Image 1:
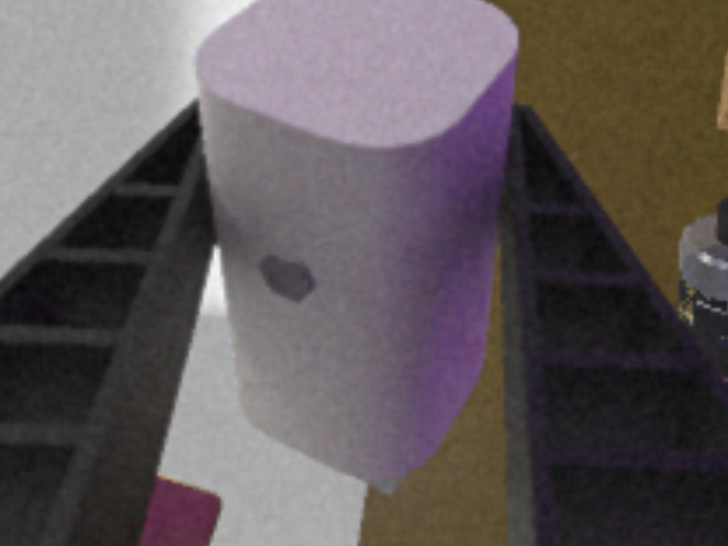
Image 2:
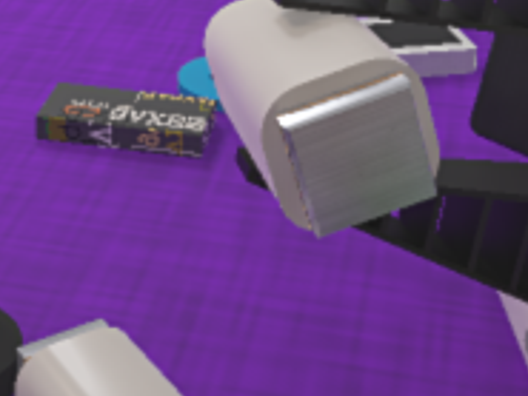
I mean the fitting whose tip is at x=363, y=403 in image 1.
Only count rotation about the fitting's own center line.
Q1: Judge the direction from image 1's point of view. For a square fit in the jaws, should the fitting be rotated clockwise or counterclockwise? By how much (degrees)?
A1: Counterclockwise, 26°
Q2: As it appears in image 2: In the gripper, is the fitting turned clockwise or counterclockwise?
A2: Counterclockwise
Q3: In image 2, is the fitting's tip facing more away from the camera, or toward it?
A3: Toward
